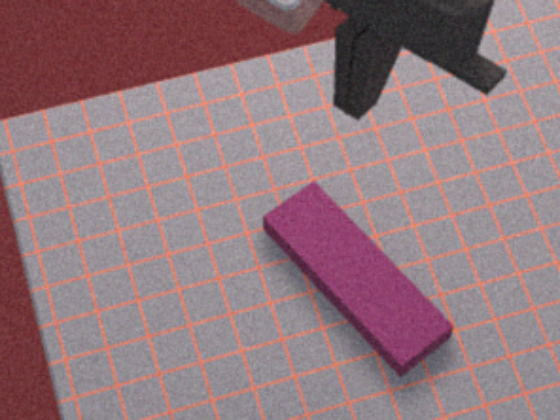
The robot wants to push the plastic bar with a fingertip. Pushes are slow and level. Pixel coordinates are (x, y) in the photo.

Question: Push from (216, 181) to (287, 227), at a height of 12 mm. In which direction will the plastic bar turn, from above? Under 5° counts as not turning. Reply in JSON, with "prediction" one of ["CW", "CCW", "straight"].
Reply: {"prediction": "straight"}
